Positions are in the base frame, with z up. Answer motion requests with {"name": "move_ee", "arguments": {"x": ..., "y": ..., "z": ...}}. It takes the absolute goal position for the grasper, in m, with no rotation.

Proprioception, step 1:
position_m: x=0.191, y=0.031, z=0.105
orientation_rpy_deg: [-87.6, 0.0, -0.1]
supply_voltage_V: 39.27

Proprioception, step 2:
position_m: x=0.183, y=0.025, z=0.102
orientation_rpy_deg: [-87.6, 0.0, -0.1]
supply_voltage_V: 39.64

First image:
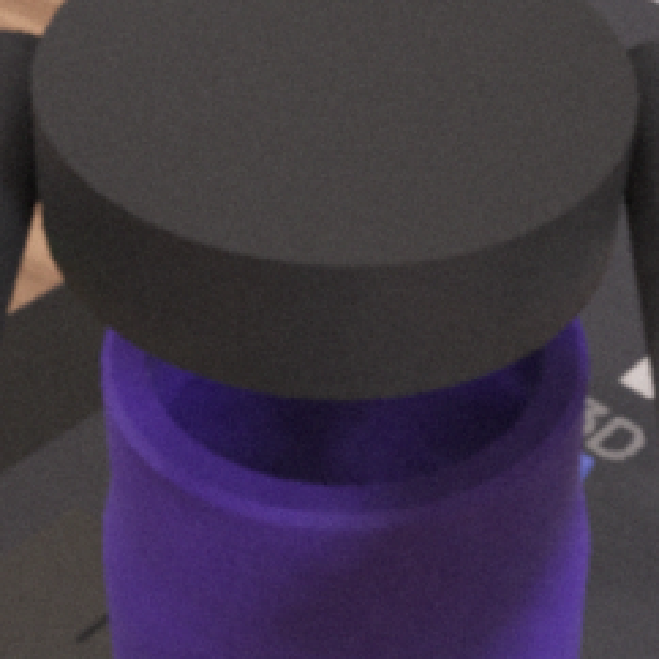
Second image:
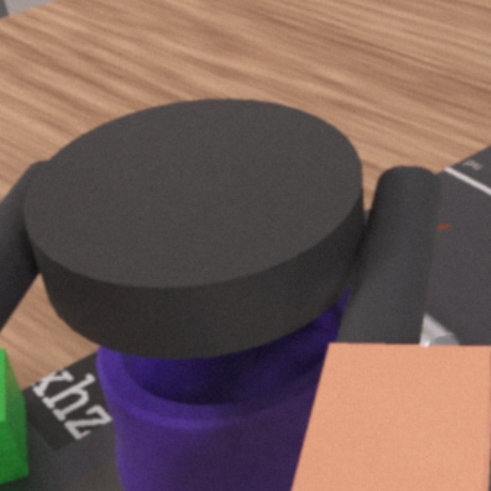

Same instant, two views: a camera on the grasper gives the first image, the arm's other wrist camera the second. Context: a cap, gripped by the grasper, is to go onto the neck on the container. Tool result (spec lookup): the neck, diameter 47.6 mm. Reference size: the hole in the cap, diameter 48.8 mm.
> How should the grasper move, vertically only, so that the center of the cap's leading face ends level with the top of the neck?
{"name": "move_ee", "arguments": {"x": 0.183, "y": 0.025, "z": 0.085}}
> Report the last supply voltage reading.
39.64 V
